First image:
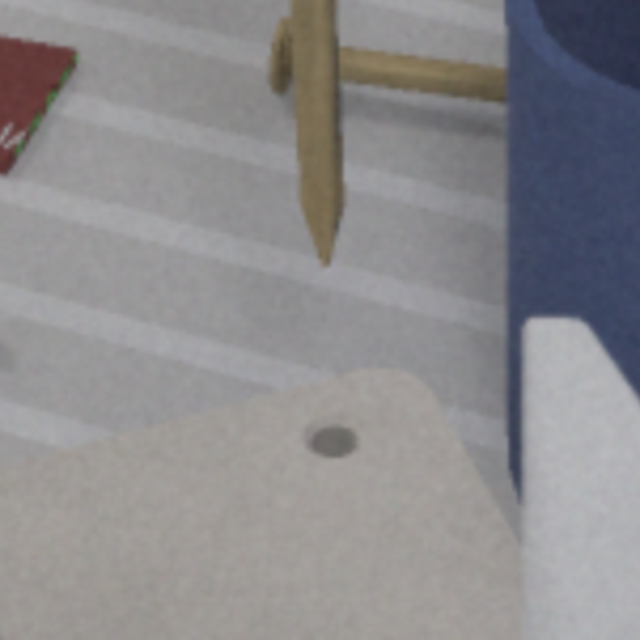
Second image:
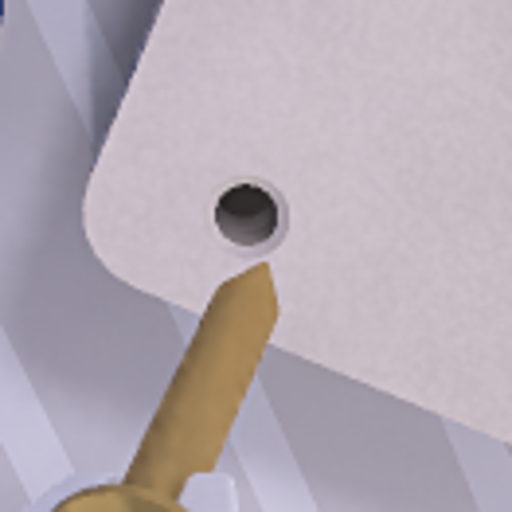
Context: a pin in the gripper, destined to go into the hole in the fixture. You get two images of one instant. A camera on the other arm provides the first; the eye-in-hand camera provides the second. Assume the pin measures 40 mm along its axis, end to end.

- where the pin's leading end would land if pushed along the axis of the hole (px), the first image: (335, 444)
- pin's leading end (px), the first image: (325, 266)
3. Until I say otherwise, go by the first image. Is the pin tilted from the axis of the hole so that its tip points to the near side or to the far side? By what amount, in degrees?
near side, 18°
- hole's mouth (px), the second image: (246, 217)
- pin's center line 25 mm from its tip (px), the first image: (314, 21)
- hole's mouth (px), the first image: (334, 435)
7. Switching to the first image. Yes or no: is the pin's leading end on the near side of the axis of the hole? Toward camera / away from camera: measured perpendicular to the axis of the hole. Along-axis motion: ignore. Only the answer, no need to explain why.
yes
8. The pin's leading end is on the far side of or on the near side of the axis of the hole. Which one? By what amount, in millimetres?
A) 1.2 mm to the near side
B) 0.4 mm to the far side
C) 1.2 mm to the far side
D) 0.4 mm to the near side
A
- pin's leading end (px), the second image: (264, 265)
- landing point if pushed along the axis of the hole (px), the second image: (256, 205)
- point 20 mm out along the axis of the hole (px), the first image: (326, 288)
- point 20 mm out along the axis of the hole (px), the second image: (252, 268)
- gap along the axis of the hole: 23.9 mm
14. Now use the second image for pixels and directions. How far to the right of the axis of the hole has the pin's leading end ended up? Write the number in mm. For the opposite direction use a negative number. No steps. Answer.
0.8
